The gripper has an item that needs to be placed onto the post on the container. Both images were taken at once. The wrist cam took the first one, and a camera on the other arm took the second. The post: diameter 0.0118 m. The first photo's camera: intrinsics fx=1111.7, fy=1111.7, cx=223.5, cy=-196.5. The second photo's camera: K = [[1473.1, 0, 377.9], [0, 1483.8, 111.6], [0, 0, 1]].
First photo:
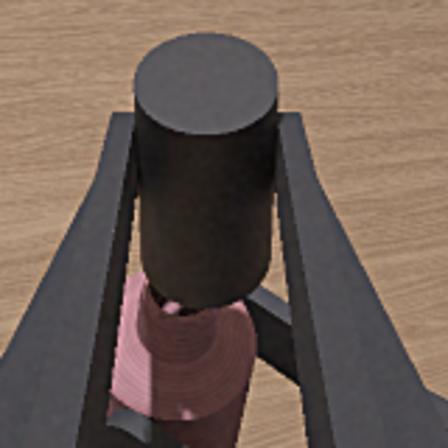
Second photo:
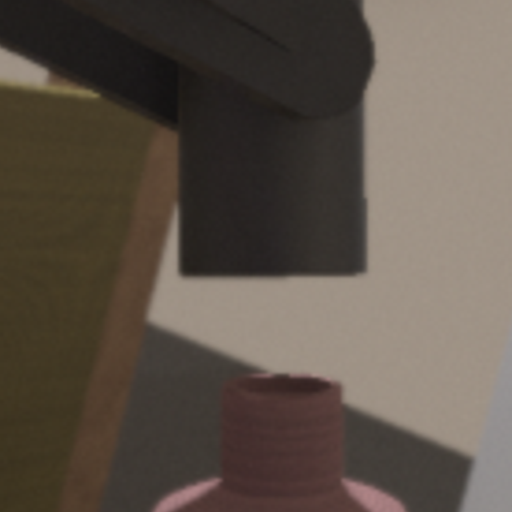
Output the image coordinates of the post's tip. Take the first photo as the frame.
(182, 285)

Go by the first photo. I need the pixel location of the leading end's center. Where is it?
(205, 253)

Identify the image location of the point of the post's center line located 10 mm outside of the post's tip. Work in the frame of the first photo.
(189, 239)

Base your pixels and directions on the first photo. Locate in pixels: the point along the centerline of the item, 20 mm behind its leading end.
(206, 145)

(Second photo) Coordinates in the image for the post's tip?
(282, 384)

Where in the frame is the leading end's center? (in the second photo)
(272, 275)

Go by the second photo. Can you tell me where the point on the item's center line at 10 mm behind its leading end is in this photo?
(272, 169)

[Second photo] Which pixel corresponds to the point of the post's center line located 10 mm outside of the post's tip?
(284, 280)

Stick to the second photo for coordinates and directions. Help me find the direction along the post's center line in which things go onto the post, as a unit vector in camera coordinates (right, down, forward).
[-0.02, 1.00, 0.02]

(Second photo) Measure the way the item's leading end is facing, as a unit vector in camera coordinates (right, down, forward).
[0.01, 1.00, -0.09]

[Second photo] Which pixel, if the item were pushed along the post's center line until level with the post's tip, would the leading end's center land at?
(270, 391)

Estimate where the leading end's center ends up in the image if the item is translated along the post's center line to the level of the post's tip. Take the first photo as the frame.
(197, 302)

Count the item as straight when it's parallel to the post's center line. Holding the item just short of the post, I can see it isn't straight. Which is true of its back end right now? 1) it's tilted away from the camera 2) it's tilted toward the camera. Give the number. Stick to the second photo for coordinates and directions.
1

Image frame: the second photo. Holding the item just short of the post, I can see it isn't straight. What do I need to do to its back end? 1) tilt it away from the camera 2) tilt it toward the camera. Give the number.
2

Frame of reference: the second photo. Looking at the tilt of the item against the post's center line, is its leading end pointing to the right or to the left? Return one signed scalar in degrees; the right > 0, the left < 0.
1

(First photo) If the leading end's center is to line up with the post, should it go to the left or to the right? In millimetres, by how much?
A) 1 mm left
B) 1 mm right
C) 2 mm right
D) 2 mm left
D

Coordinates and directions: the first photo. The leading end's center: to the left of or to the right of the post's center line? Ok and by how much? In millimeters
2 mm right

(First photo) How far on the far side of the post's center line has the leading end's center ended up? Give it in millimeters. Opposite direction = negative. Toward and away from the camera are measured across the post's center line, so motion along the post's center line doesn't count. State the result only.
-2
